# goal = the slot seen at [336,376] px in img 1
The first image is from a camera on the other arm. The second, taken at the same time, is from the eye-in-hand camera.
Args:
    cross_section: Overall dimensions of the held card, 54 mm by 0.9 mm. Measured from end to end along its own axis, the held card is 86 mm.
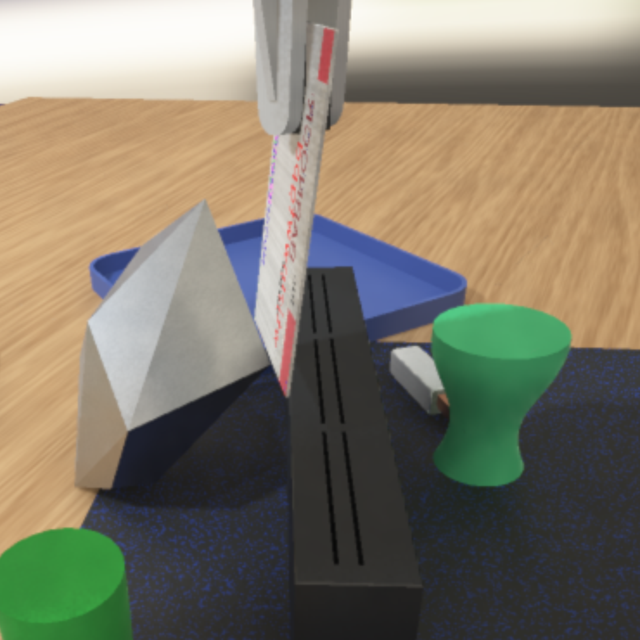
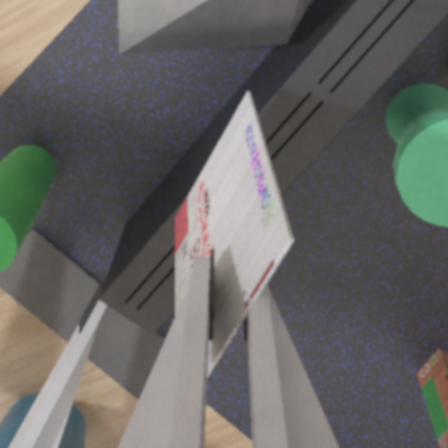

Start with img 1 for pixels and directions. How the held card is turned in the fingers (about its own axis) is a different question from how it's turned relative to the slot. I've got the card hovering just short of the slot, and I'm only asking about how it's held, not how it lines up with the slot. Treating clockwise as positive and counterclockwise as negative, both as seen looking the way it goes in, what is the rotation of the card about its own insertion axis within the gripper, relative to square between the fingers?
28°
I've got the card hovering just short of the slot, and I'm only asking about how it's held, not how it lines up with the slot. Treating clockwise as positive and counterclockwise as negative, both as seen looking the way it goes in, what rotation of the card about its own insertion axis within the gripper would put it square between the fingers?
-28°
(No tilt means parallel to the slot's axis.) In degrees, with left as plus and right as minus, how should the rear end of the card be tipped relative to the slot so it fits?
+6°
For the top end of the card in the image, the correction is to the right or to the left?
left
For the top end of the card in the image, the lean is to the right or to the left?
right
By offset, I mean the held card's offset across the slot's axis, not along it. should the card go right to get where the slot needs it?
yes
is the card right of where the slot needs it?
no
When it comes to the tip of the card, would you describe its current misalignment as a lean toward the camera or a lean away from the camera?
Toward
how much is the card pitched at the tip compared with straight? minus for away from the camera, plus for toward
+3°
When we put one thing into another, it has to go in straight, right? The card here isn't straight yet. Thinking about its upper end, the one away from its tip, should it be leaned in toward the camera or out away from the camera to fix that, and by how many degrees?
In toward the camera, 3 degrees.
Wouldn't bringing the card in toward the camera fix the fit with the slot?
No
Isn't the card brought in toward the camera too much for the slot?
Yes
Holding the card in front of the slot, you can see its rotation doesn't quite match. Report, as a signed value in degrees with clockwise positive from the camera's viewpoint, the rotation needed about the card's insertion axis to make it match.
+10 degrees
